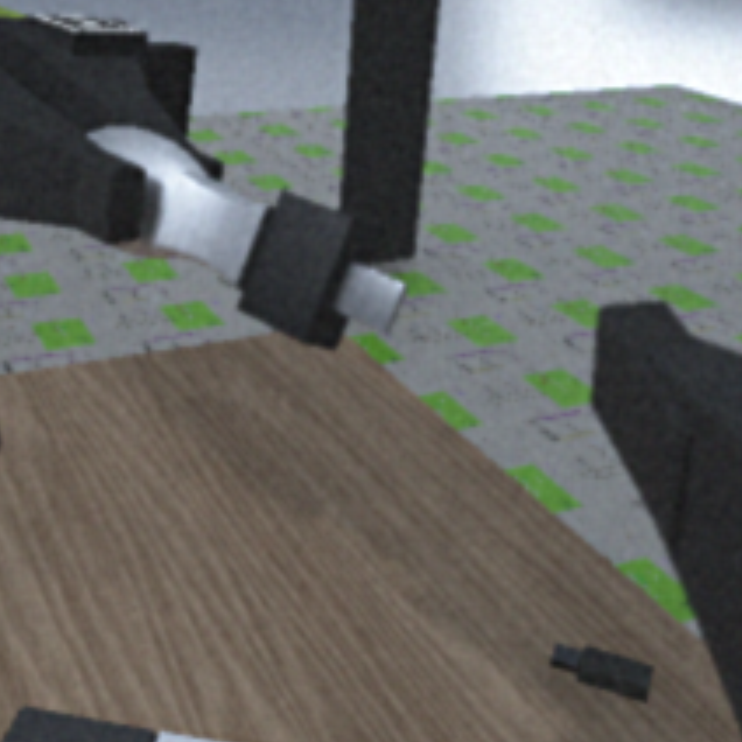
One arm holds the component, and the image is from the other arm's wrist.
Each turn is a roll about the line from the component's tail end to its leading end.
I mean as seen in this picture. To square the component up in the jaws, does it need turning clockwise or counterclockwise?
counterclockwise
